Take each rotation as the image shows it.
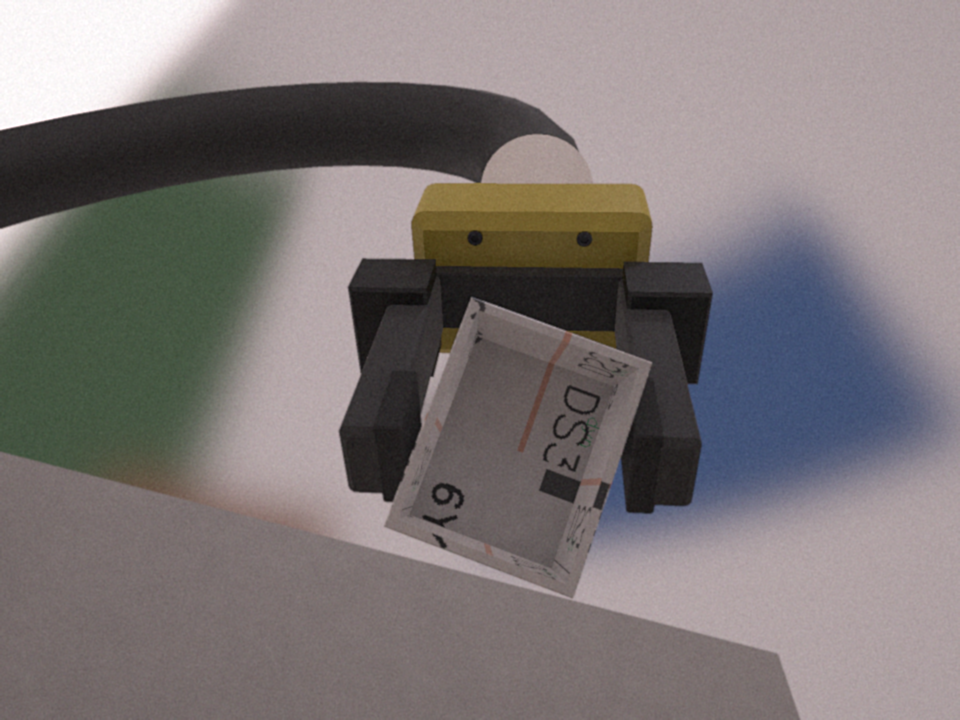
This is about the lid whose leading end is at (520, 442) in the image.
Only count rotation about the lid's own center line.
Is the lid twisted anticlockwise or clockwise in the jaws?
Clockwise
